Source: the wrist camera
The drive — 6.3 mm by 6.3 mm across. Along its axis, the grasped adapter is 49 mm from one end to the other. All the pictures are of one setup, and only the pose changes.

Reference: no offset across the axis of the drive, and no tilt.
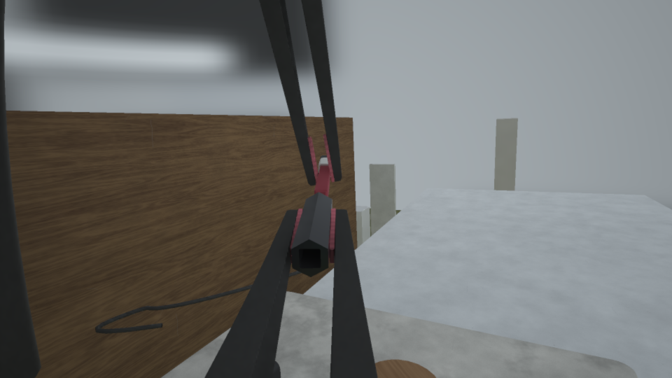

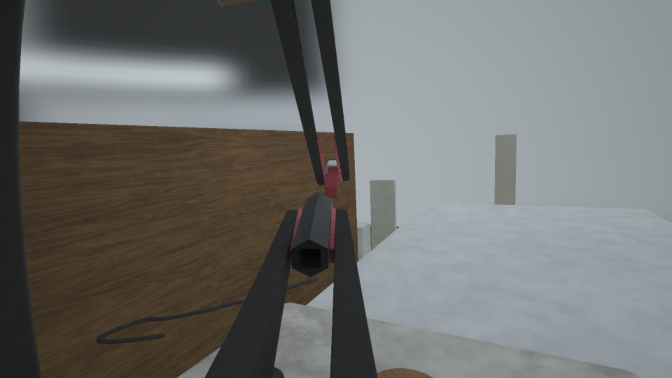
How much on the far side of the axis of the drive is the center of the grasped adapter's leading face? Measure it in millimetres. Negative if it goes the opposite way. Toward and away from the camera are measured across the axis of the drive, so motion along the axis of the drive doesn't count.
2.0
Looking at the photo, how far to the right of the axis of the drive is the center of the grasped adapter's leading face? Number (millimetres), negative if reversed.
-4.5
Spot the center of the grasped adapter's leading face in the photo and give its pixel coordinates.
[319, 205]
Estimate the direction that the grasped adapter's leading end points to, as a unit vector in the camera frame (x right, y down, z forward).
[0.01, -0.29, 0.96]

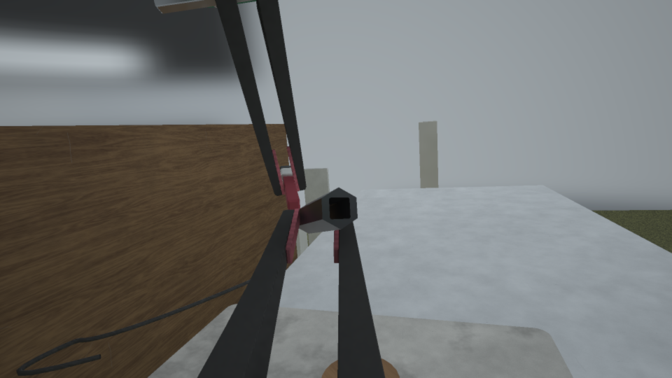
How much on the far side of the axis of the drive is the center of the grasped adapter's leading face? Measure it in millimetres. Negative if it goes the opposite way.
-1.5
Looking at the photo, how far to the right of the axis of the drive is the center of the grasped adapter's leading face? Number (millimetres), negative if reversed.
4.8
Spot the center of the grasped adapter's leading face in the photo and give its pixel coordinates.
[308, 218]
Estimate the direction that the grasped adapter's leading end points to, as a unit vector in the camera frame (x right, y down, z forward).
[-0.28, 0.15, 0.95]

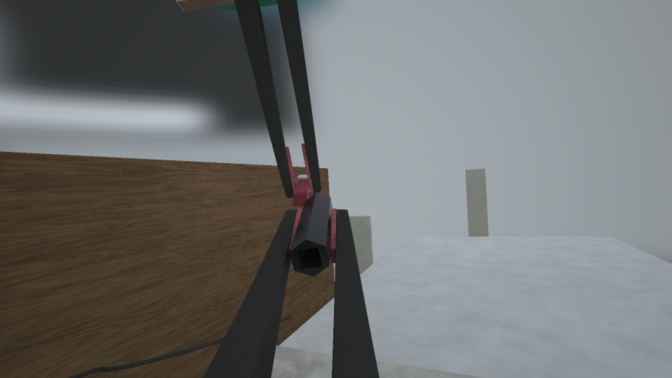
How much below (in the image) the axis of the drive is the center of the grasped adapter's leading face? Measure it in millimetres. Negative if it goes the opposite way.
2.7
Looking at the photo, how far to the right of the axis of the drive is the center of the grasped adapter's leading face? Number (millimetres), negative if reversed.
8.5
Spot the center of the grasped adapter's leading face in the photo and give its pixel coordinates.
[319, 205]
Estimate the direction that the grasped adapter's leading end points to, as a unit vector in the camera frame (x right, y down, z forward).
[0.01, -0.29, 0.96]

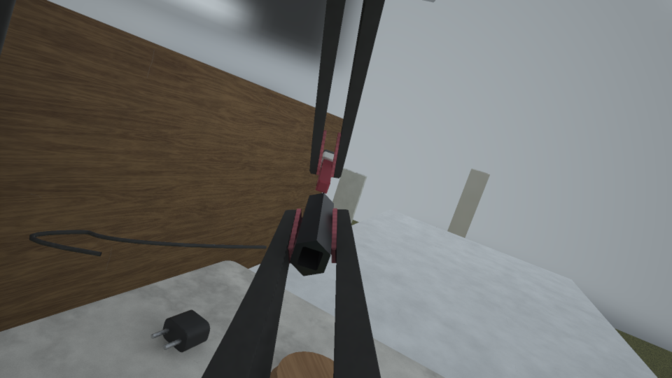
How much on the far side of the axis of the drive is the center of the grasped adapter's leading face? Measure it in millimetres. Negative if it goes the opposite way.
0.1
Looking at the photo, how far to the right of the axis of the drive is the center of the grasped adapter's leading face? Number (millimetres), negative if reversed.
0.0
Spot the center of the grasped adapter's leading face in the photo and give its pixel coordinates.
[319, 205]
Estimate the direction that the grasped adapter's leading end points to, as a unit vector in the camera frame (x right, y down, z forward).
[0.01, -0.29, 0.96]

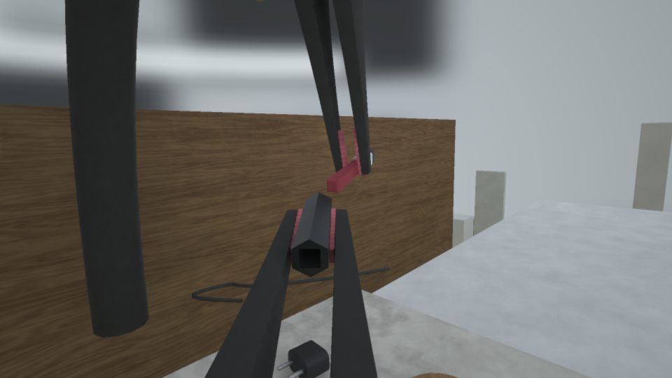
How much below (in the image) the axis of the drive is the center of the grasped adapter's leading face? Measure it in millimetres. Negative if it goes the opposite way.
3.8
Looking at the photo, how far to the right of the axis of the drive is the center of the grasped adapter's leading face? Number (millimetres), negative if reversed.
0.3
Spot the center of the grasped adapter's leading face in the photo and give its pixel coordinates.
[319, 205]
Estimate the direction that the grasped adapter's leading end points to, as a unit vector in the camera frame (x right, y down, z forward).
[0.01, -0.29, 0.96]

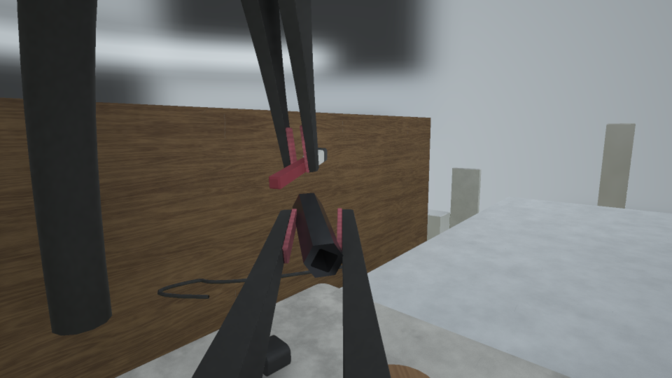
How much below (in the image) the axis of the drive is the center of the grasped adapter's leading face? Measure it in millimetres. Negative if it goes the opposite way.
3.7
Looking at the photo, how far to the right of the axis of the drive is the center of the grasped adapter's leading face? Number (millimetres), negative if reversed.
23.6
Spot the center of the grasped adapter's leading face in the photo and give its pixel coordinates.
[307, 205]
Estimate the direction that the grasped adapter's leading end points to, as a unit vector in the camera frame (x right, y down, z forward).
[-0.19, -0.32, 0.93]

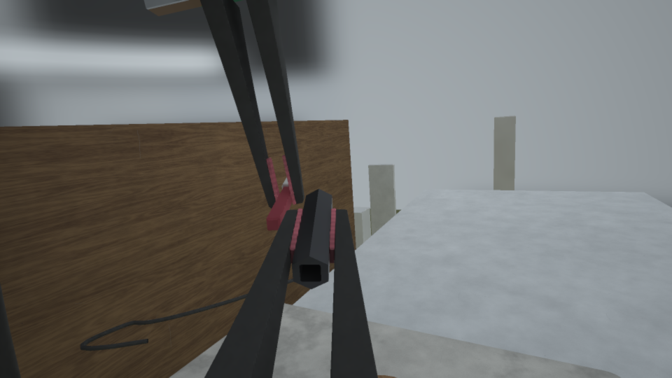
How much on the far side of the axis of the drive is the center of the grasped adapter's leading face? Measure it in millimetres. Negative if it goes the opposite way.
-18.2
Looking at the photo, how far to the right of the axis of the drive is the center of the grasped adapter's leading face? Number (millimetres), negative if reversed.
16.1
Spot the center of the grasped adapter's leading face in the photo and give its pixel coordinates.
[319, 201]
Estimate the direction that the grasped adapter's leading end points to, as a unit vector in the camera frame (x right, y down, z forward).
[0.02, -0.43, 0.90]
